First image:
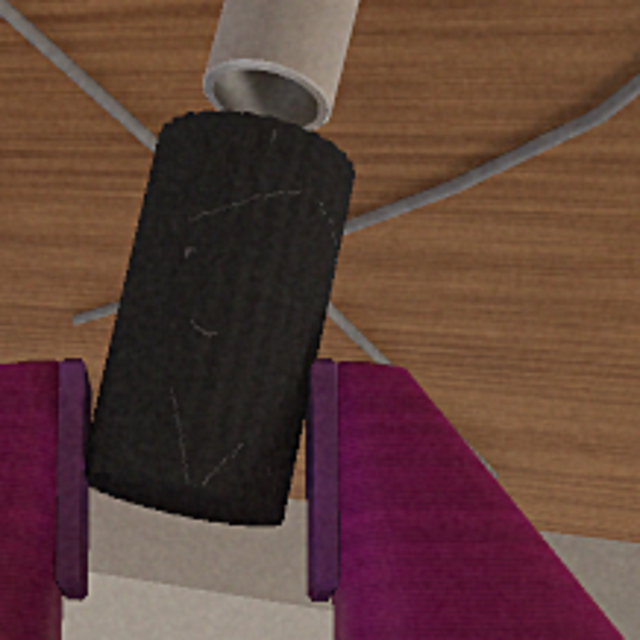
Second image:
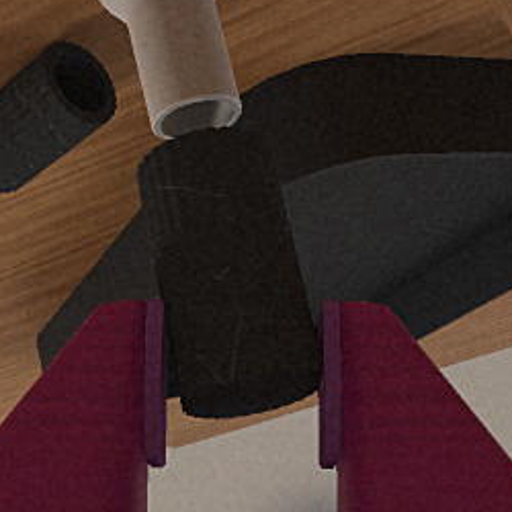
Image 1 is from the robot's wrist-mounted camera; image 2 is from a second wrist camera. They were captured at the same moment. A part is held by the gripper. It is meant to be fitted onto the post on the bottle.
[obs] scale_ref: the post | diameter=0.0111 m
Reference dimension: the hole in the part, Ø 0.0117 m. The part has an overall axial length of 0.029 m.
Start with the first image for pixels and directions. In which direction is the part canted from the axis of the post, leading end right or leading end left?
left
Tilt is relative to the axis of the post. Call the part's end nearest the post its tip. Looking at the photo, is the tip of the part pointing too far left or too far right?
It's pointing too far left.
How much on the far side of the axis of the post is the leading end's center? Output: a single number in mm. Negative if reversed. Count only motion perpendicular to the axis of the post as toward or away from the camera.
-0.6
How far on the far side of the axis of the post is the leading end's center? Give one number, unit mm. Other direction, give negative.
-0.6
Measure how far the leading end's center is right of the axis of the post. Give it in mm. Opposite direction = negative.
0.4
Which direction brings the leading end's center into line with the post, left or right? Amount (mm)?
left, 0.4 mm
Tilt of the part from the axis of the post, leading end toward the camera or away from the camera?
toward
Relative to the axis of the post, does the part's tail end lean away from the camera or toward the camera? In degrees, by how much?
away, 5 degrees
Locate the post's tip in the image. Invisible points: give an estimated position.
(265, 100)
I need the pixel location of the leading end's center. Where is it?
(256, 156)
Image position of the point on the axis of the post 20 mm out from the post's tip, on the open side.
(209, 316)
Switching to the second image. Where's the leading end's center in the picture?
(204, 164)
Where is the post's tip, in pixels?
(197, 120)
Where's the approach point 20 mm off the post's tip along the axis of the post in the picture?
(235, 274)
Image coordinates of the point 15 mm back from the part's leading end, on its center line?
(228, 278)
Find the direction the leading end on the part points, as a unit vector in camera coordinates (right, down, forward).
[-0.20, -0.94, 0.28]
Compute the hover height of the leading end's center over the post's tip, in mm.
5.6 mm
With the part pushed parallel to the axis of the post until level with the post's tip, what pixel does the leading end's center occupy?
(193, 123)
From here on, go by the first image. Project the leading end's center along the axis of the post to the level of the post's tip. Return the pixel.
(271, 98)
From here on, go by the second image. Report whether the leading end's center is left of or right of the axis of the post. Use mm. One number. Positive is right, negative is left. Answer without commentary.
-0.5
